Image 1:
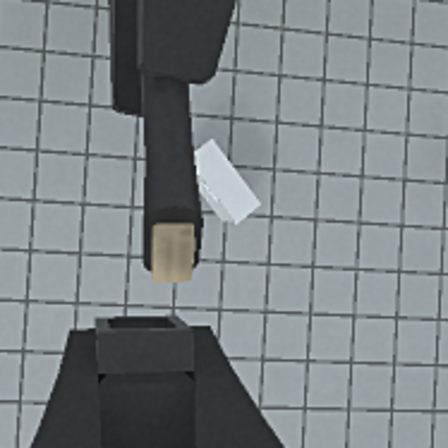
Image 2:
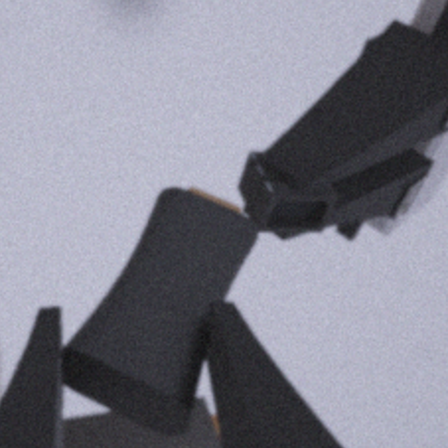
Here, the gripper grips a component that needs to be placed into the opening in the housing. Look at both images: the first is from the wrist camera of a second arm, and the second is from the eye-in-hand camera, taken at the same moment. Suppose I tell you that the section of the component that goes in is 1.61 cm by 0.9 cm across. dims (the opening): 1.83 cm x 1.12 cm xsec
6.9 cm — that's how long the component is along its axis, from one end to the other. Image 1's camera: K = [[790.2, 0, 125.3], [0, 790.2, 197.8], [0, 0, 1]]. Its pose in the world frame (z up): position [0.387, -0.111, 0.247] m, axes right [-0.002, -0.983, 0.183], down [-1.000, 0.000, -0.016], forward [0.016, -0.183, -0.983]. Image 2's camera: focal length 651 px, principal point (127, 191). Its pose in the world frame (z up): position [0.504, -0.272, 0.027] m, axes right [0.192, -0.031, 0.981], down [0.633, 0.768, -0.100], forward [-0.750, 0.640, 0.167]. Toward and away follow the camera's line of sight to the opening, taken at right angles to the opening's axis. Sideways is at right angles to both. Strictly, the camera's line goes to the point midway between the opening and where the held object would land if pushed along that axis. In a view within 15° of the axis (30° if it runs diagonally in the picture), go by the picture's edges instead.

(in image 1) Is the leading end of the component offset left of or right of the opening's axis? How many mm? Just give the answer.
Right, 7 mm
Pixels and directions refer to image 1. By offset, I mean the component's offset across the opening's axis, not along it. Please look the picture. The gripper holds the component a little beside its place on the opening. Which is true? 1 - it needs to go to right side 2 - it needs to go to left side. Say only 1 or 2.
2
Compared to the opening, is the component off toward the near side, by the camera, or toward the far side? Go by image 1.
Toward the far side, 34 mm.
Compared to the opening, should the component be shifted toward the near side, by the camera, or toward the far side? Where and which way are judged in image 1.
Toward the near side, 34 mm.
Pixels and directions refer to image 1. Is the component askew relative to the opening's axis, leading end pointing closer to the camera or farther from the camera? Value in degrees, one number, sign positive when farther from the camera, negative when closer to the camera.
-31.2
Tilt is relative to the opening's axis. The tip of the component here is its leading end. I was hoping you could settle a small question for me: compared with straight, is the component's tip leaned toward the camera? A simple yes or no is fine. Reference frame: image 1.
Yes
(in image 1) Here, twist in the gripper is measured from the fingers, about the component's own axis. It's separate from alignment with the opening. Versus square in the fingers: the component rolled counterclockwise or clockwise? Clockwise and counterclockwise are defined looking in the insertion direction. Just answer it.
Clockwise
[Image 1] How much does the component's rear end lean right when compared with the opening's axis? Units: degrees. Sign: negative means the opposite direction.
-0.8
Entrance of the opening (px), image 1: (140, 322)
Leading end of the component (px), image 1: (173, 265)
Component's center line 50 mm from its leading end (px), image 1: (164, 92)
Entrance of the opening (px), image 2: (297, 214)
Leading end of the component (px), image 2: (211, 207)
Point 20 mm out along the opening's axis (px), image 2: (322, 261)
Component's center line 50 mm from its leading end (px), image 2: (152, 328)
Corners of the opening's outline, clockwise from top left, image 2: (276, 200), (331, 201), (318, 228), (265, 227)
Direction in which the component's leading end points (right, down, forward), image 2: [0.36, -0.51, 0.78]
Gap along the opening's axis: 9 mm
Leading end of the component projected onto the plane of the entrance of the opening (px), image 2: (204, 188)
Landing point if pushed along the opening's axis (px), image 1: (173, 305)
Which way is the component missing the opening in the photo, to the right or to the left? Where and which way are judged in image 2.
It's missing it to the left.
